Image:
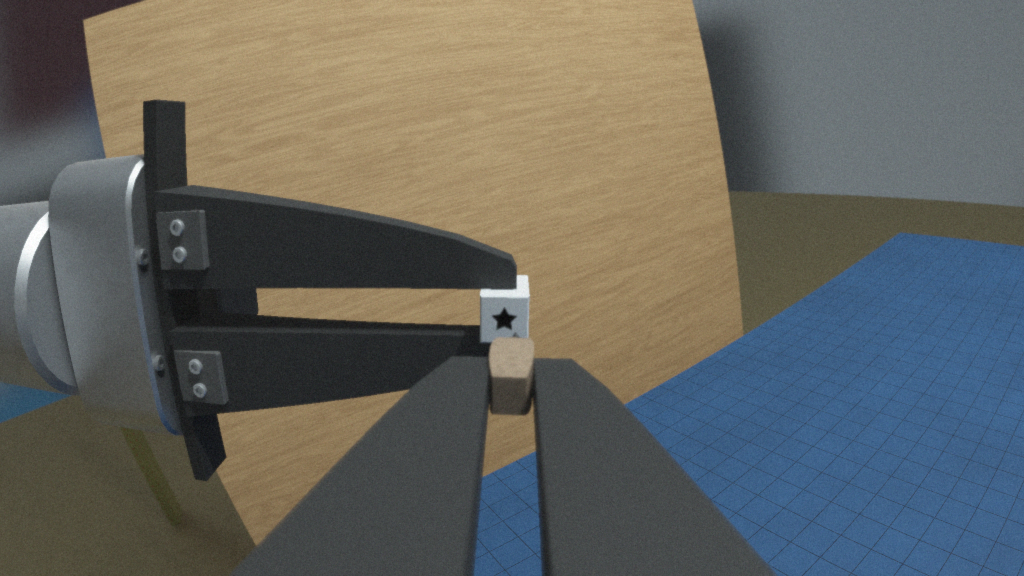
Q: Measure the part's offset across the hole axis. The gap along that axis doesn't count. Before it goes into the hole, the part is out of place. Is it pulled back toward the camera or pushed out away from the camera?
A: Pushed out
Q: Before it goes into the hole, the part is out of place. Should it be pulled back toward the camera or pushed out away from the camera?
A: Pulled back
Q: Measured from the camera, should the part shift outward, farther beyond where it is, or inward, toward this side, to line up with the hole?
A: Inward
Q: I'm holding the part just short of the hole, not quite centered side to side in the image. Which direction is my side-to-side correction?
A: Leftward.
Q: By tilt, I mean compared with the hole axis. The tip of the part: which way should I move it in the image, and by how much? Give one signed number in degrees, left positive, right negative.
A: 2°
